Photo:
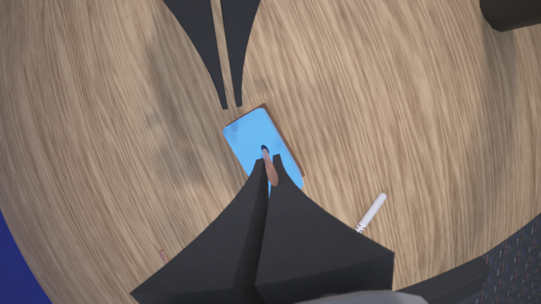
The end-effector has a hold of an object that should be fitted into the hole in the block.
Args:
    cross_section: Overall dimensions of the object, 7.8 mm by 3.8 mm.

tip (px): (265, 153)
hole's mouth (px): (264, 150)
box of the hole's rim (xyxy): [260, 144, 269, 155]
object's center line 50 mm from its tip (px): (268, 163)
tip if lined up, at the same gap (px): (264, 151)
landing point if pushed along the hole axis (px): (266, 151)
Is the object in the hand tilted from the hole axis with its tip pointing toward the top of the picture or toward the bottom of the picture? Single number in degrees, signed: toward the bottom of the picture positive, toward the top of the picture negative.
+5.2
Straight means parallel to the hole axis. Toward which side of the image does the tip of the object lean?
Left
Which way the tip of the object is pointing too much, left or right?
It points too much to the left.
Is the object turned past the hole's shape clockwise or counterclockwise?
clockwise
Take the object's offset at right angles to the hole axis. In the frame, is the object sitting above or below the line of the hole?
Below
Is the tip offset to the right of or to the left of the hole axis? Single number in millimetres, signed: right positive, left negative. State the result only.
+0.8
